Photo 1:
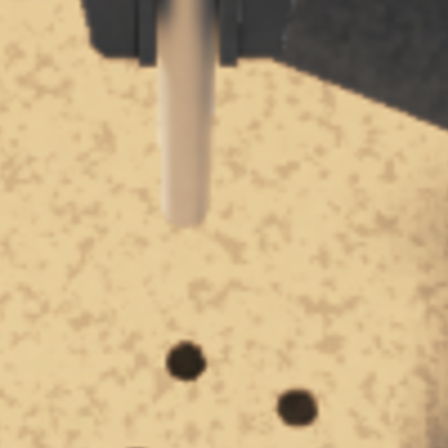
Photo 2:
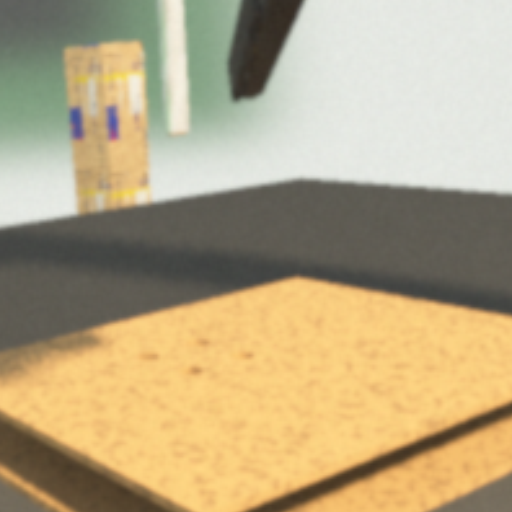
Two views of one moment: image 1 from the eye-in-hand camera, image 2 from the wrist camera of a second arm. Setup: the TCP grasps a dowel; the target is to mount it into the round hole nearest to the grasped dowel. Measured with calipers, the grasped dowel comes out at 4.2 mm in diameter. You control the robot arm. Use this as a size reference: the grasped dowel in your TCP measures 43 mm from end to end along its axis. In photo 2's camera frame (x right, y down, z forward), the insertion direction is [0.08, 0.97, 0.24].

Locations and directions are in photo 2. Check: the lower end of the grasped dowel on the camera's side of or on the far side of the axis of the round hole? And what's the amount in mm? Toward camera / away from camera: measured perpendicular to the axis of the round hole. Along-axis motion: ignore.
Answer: 0.0 mm
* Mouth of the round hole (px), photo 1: (186, 361)
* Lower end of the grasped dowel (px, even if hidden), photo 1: (185, 206)
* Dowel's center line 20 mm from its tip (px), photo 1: (186, 107)
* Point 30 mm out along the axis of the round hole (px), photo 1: (185, 262)
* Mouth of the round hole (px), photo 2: (189, 371)
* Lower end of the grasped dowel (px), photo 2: (177, 134)
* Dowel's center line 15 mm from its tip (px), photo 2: (172, 45)
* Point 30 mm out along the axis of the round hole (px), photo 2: (181, 210)
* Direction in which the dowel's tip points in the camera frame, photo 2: [0.08, 0.97, 0.23]
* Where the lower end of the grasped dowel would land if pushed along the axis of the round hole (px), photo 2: (189, 371)
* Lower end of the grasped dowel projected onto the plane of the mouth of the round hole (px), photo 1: (186, 361)
